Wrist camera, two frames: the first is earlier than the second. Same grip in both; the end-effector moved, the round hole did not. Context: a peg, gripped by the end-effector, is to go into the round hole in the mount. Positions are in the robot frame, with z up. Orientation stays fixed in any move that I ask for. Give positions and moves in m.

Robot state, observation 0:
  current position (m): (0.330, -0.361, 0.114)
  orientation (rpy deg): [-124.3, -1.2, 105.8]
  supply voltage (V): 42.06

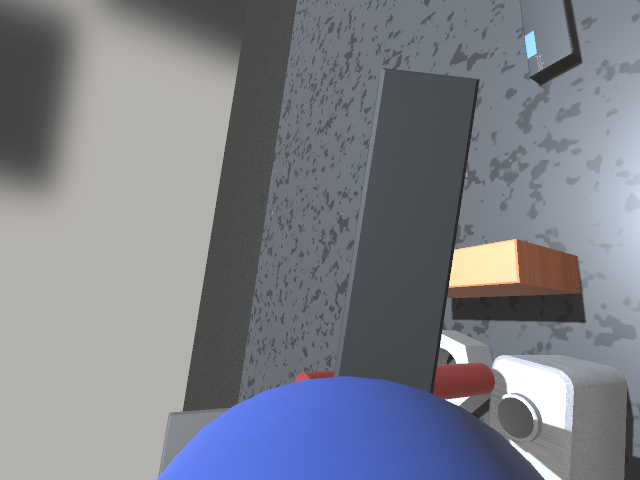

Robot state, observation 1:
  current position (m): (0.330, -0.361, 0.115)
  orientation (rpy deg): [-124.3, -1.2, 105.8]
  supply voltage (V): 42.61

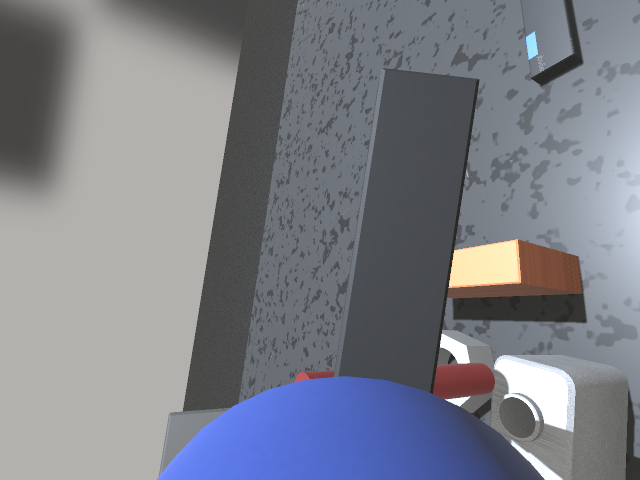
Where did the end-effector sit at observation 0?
(0.330, -0.361, 0.114)

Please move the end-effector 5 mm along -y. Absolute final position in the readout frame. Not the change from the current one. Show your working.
Now at (0.330, -0.361, 0.115)
Move by (0.000, -0.005, 0.000)
x: 0.330 + 0.000 = 0.330
y: -0.361 - 0.005 = -0.366
z: 0.115 + 0.000 = 0.115
=> (0.330, -0.366, 0.115)
